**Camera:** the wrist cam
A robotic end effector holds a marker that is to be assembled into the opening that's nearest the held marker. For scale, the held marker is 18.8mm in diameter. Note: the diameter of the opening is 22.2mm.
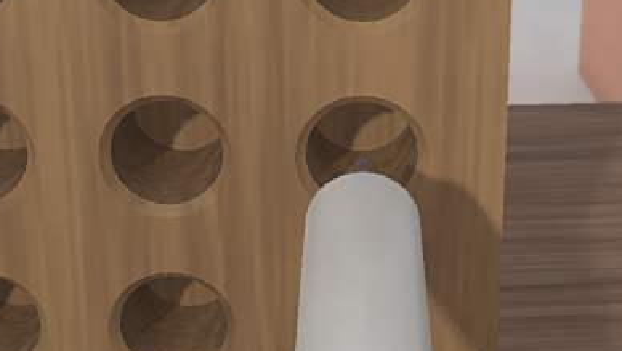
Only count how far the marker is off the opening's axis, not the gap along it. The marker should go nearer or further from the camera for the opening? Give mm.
Further, 7.6 mm.
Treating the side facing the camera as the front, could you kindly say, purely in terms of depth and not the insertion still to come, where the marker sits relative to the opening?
In front of it
